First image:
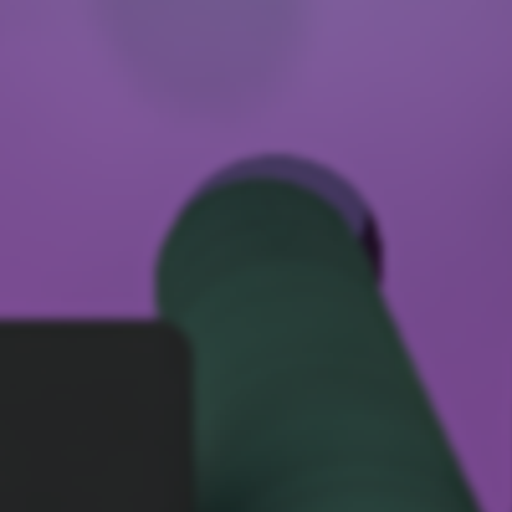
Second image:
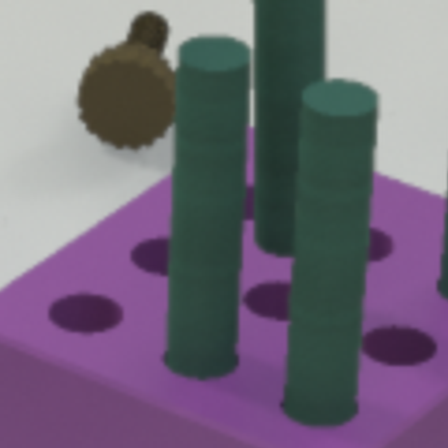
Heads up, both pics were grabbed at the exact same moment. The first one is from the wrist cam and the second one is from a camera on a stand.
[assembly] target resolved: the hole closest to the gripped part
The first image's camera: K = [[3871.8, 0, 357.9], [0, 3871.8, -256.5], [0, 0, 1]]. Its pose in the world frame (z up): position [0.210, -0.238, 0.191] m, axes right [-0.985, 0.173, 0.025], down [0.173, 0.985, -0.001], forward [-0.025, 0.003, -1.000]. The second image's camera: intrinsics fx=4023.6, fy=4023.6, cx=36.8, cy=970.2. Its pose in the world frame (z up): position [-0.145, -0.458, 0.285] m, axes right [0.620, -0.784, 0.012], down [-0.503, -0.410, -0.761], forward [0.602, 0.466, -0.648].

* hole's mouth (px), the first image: (275, 263)
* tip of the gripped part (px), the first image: (260, 283)
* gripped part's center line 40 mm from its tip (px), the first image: (322, 506)
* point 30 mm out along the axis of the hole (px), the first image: (278, 378)
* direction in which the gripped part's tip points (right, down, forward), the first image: [-0.07, -0.03, 1.00]
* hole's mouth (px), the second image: (281, 300)
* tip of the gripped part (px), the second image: (290, 239)
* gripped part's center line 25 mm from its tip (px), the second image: (290, 53)
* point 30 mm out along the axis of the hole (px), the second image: (294, 80)
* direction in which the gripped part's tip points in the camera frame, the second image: [0.04, 0.75, 0.66]
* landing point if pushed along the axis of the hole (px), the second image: (286, 299)
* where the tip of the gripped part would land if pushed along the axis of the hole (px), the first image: (260, 256)
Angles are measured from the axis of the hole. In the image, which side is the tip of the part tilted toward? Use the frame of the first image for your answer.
Left
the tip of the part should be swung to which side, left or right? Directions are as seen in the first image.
right
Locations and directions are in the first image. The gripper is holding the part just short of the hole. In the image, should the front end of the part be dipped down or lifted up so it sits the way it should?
down
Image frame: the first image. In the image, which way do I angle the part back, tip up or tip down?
Tip down
